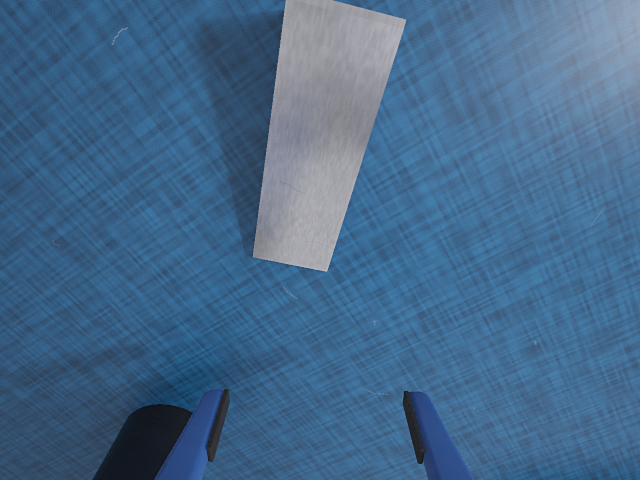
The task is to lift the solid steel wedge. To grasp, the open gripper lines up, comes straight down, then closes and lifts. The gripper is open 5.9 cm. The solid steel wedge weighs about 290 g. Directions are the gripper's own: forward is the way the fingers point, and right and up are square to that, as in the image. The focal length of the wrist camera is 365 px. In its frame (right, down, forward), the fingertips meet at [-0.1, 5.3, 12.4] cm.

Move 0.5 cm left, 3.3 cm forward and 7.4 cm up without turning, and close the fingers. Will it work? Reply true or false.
true

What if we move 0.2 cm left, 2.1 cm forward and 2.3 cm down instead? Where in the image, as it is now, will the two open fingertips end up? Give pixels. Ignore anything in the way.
[242, 397] and [383, 398]

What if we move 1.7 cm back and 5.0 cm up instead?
[194, 297] and [438, 300]
